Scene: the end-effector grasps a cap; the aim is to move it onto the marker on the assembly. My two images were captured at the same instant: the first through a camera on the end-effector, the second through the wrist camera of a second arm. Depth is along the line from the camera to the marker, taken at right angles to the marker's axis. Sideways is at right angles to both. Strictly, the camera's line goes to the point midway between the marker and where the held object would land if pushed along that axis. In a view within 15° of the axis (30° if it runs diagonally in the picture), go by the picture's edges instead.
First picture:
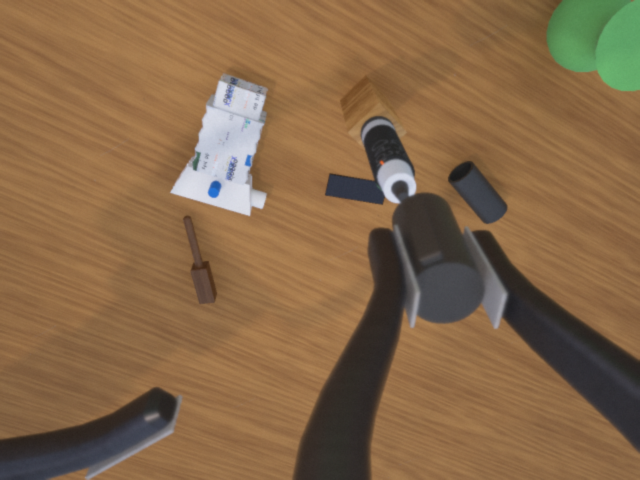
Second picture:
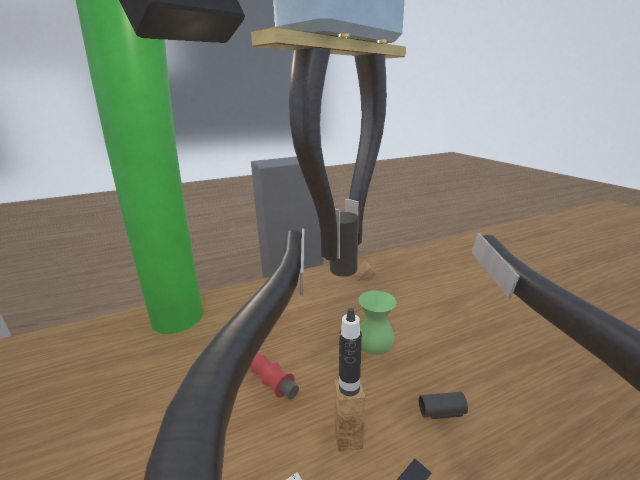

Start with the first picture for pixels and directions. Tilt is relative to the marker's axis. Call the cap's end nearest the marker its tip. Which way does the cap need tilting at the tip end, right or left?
Left
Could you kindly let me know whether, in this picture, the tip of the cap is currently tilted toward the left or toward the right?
The tip is tilted toward the right.
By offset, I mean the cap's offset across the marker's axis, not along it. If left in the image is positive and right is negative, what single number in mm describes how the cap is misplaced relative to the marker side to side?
-2.9 mm
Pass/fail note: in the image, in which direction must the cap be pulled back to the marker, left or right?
Left
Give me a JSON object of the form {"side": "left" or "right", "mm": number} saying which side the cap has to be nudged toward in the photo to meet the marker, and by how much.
{"side": "left", "mm": 2.9}
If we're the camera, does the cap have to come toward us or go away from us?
away from us
